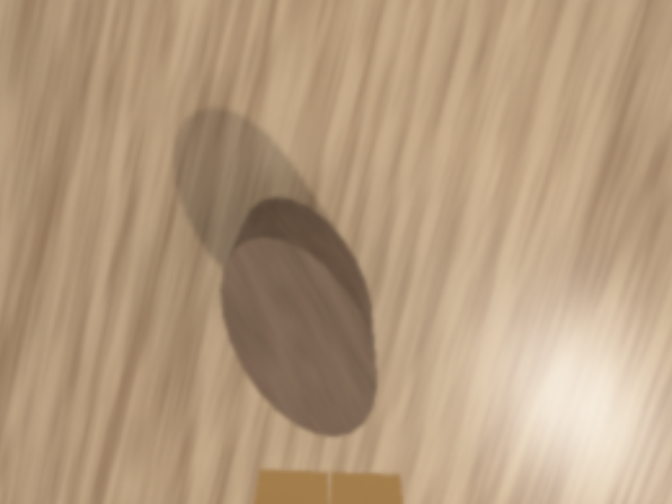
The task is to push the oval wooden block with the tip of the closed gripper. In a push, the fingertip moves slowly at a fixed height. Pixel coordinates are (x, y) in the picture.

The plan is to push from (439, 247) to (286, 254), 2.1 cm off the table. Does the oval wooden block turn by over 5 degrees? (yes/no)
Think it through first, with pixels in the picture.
In the picture, it goes mostly left.
The center of mass is at (303, 309).
The push's line passes above the center of mass.
Pushing left, above the center of mass, turns it counterclockwise.
Answer: yes
